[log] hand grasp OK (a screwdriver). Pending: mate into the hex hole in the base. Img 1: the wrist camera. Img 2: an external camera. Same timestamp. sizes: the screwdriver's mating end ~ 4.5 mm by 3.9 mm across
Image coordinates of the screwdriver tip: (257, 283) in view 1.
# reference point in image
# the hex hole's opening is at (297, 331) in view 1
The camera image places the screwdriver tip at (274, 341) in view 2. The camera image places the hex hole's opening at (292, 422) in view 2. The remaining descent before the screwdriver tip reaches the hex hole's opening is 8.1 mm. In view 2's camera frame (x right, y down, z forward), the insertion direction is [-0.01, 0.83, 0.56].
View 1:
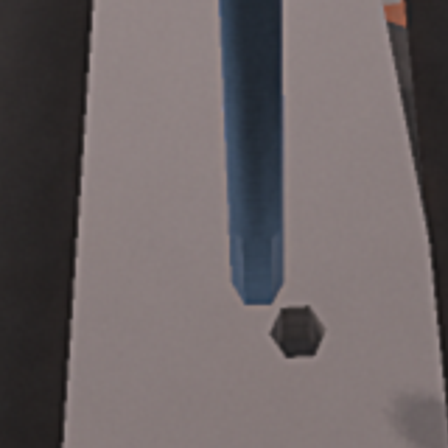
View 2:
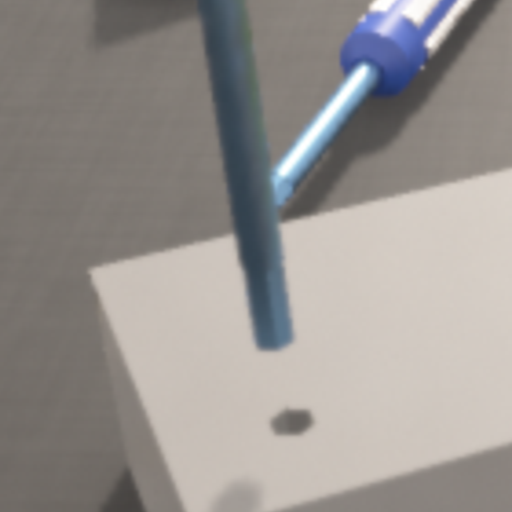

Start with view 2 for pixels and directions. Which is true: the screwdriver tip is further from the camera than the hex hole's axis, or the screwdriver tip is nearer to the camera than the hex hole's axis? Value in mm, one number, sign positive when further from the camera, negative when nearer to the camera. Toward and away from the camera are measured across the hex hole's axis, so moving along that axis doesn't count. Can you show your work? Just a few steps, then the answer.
View 2: tip at (274, 341), hex hole at (292, 422)
View 1: tip at (257, 283), hex hole at (297, 331)
Let g be the gap along the axis, d the offset away from view 2's camera, and s the offset to the right in view 2
s ≈ -0.7 mm
In view 2 it looks 8.5 mm out along the axis: 0.79 g + 0.61 d = 8.5
In view 1 it looks -3.4 mm across the axis (right is positive): -1.0 d + 0.07 s = -3.4
Solving: g = 8.2 mm, d = 3.4 mm
Answer: +3.4
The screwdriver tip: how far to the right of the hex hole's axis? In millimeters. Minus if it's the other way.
-0.7
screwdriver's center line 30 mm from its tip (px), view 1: (252, 56)
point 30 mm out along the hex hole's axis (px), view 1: (300, 119)
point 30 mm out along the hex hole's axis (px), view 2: (257, 175)
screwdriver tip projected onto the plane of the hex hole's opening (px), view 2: (283, 403)
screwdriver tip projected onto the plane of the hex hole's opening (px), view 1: (258, 335)
